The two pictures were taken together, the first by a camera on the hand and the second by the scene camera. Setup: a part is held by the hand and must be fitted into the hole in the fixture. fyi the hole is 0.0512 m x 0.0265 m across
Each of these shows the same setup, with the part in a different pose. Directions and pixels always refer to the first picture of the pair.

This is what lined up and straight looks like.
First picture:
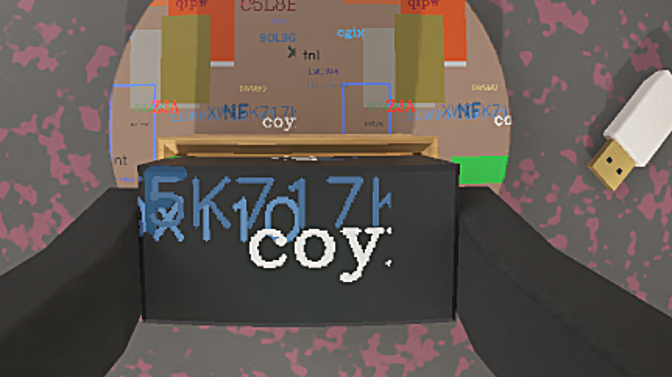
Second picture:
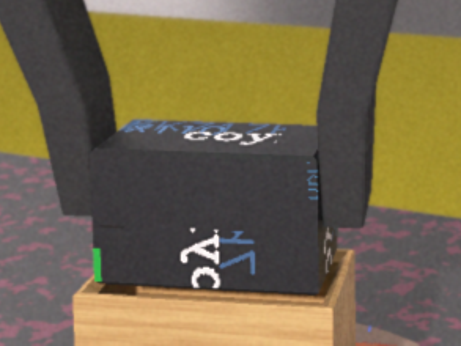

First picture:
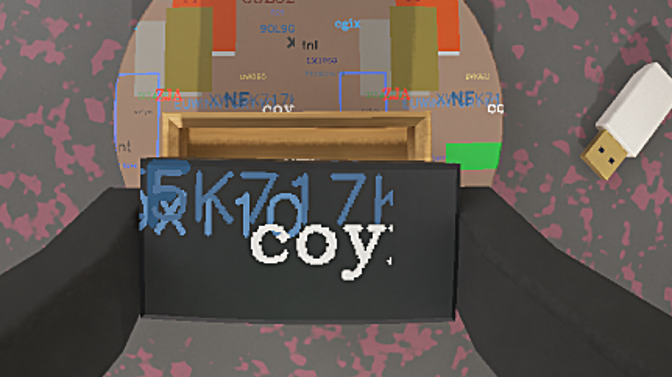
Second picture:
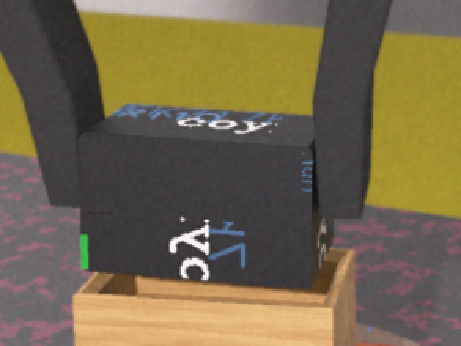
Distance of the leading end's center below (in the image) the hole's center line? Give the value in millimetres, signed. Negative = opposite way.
6.4
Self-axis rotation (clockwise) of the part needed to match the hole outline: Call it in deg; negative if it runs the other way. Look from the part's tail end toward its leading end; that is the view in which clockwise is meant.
-1
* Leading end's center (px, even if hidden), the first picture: (296, 222)
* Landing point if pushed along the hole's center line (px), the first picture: (296, 219)
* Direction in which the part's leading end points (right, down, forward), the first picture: [-0.03, 0.10, 1.00]
